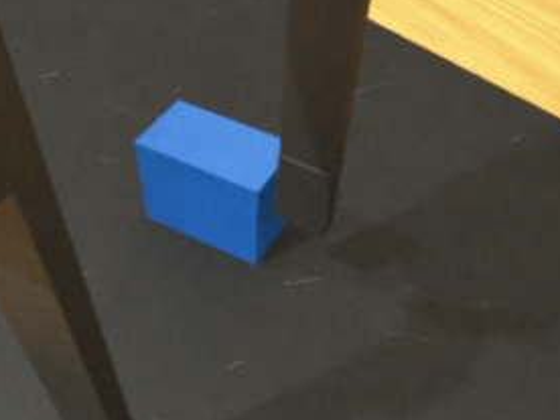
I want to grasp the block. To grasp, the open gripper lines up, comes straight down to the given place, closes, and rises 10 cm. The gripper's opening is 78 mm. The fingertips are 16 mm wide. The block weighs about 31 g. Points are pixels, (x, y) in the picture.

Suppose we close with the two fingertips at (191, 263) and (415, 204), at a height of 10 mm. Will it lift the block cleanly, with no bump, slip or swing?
No.
